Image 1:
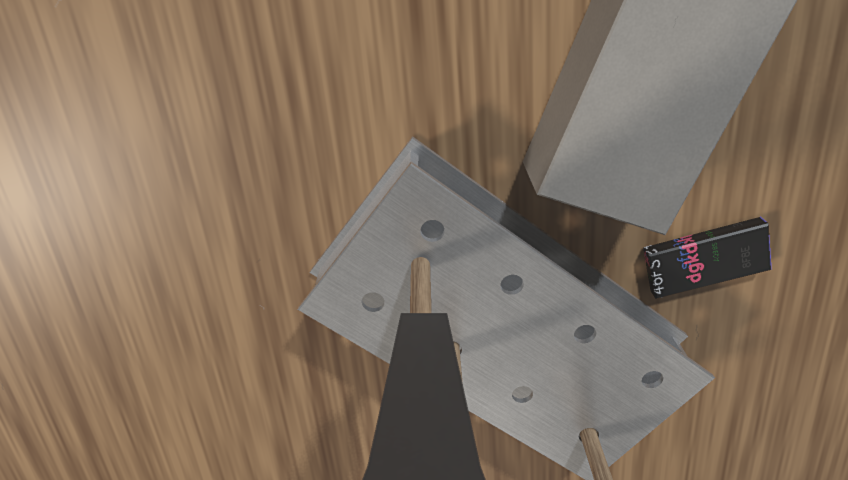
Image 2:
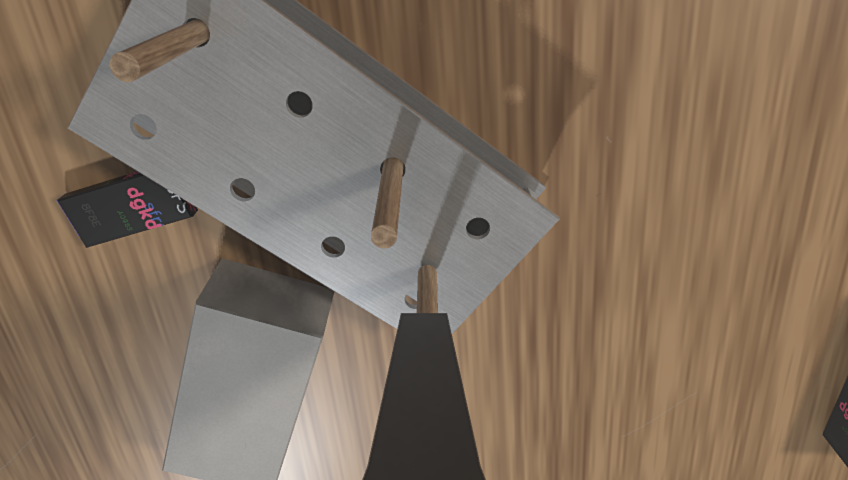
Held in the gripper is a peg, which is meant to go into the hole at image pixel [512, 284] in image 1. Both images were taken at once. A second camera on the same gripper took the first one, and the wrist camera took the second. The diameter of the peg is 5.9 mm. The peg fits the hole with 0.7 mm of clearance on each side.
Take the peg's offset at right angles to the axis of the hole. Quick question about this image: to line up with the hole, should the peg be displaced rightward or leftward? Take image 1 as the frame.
It should be displaced rightward.
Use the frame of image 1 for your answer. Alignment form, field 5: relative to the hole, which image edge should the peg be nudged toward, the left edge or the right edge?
Right edge
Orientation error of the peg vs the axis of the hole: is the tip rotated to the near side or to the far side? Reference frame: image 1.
near side
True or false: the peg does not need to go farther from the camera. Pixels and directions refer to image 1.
False
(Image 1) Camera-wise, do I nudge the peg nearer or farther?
farther
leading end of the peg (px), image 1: (420, 265)
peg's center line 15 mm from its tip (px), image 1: (420, 292)
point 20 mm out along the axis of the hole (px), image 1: (521, 320)
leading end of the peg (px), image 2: (427, 273)
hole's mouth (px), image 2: (333, 247)
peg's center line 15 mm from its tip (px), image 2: (427, 298)
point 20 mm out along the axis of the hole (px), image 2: (323, 281)
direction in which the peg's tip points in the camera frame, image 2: [0.01, -0.43, 0.90]
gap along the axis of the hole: 2.0 mm
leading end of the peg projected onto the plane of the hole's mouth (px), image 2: (427, 270)
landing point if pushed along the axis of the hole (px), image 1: (420, 262)
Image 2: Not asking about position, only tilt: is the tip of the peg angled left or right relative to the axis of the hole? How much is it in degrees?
0°
